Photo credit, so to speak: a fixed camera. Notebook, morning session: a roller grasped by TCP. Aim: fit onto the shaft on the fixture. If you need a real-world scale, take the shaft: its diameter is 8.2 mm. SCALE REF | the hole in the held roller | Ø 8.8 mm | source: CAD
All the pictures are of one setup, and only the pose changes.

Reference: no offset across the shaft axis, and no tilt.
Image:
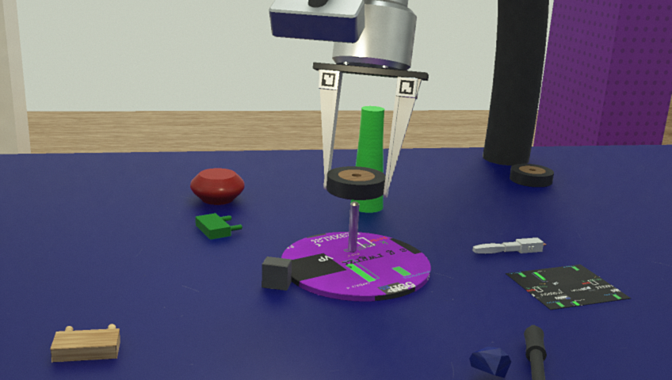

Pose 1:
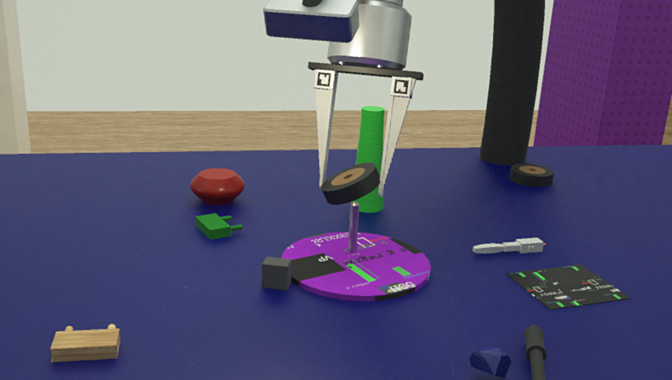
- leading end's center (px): (354, 190)
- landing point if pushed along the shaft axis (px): (353, 202)
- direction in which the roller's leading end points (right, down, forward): [0.39, 0.87, 0.30]

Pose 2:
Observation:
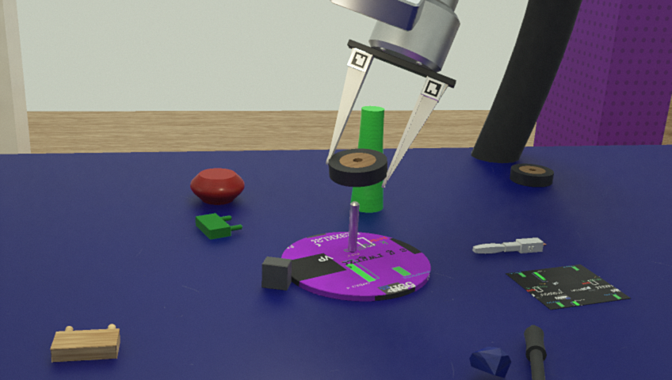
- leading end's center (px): (358, 174)
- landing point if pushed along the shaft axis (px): (356, 198)
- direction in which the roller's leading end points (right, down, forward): [0.05, 0.90, 0.44]

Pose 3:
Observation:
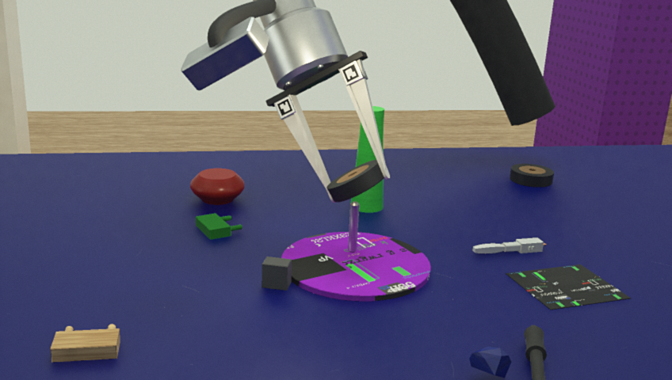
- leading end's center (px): (360, 188)
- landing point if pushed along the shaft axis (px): (359, 202)
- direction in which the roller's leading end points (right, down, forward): [0.47, 0.87, 0.17]

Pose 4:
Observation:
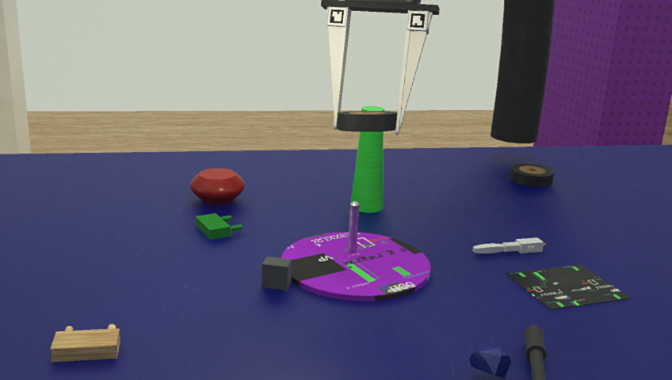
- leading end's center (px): (367, 129)
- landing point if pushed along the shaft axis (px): (362, 201)
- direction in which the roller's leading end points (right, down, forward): [0.01, 0.99, 0.17]

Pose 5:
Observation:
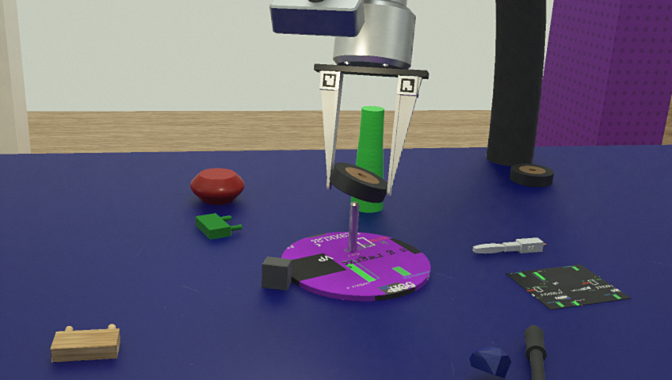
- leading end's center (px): (356, 189)
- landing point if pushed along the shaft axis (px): (355, 201)
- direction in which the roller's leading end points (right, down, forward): [-0.37, 0.89, 0.28]

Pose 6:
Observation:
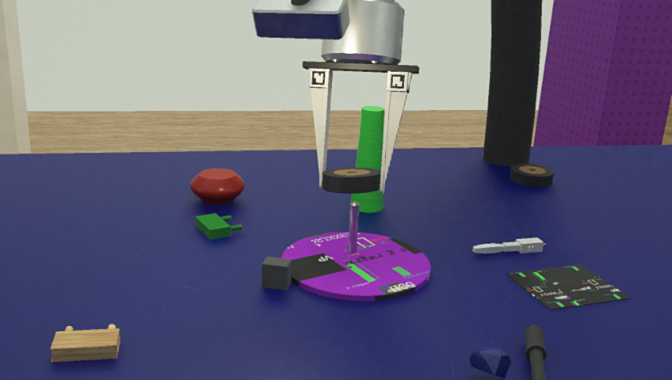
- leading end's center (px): (352, 188)
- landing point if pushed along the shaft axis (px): (351, 203)
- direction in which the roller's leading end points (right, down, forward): [0.02, 0.98, 0.19]

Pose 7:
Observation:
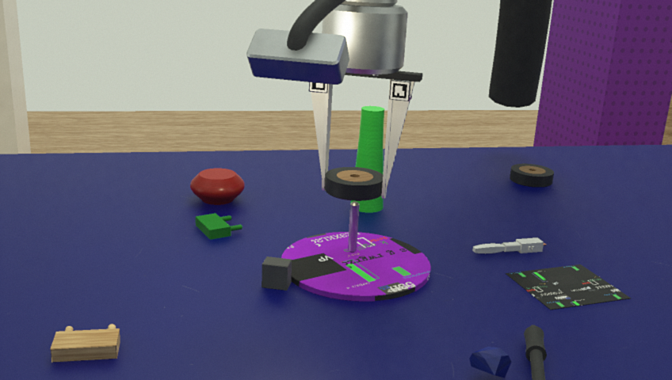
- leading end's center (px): (354, 191)
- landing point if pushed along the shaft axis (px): (353, 202)
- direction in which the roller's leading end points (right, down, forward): [-0.05, 0.94, 0.33]
